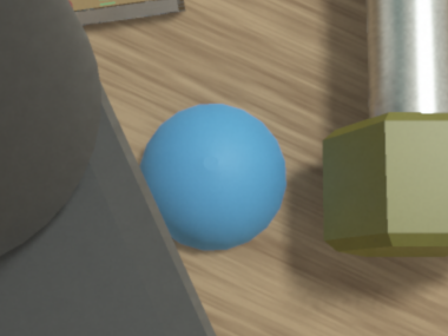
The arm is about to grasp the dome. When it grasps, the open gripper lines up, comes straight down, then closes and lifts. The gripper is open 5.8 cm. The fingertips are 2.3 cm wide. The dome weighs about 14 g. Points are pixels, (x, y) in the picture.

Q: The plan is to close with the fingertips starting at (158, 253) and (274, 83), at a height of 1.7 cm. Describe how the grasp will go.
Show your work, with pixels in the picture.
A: Way in: clear.
The fingers overlap it by 0.5 cm from their tips.
They meet a corner or a slope.
That's too steep for friction to hold.
Answer: It slips out of the fingers as they lift.
